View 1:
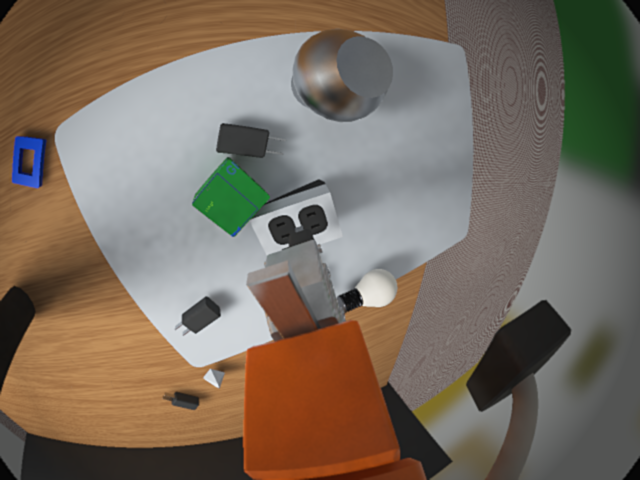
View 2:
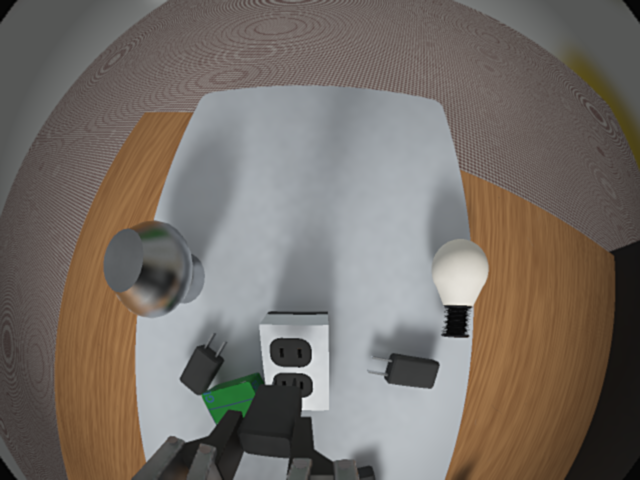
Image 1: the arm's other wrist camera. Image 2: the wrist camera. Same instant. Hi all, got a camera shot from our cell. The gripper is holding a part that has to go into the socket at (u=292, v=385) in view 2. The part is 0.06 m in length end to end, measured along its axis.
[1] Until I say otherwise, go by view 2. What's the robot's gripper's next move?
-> Move the part 5.6 mm to the right and 15.6 mm away from the viewer. Then guide it straight in.
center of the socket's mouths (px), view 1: (283, 230)
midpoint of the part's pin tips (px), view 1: (301, 233)
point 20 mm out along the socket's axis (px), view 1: (283, 241)
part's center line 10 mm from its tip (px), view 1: (302, 239)
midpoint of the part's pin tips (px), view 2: (285, 381)
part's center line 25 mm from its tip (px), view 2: (278, 403)
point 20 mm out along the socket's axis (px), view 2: (289, 401)
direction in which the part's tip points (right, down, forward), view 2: [0.03, 0.01, 1.00]
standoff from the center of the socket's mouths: 18.8 mm
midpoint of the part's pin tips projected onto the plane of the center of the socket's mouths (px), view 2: (289, 367)
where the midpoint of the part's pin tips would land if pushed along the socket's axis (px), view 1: (300, 223)

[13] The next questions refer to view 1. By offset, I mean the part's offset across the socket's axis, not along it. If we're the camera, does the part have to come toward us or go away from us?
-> away from us
